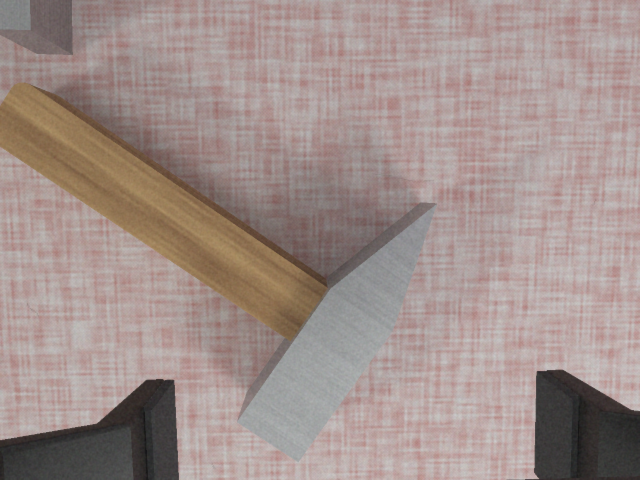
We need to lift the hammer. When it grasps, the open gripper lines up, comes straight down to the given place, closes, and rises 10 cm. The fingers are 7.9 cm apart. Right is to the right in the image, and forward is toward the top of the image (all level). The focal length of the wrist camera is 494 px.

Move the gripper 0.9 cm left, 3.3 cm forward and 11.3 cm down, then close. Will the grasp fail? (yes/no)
yes

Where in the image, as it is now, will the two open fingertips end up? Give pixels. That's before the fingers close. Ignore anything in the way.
(224, 237) and (402, 233)

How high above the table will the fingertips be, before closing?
0.7 cm

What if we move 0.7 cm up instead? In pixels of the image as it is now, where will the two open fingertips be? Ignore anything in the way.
(168, 447) and (549, 437)

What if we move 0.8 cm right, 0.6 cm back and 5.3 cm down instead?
(247, 372) and (486, 366)

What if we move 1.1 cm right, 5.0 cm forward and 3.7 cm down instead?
(245, 201) and (520, 195)

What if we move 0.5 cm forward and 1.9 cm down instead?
(197, 377) and (501, 370)

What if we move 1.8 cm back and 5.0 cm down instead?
(220, 410) and (462, 404)

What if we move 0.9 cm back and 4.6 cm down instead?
(217, 388) and (467, 382)

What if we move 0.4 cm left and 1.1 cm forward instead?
(157, 380) and (517, 371)

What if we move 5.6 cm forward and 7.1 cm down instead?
(227, 183) and (450, 179)
